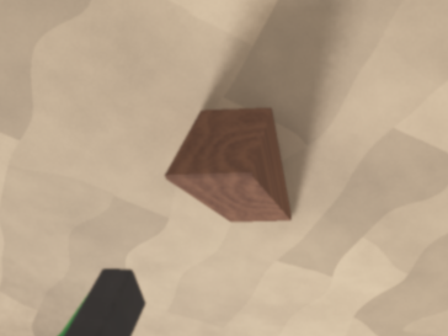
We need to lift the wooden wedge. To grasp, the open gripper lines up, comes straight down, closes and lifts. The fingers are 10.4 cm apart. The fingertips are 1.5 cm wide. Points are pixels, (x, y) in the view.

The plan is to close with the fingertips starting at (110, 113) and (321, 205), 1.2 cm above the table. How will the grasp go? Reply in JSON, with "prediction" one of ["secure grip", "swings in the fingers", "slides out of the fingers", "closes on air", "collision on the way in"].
{"prediction": "secure grip"}
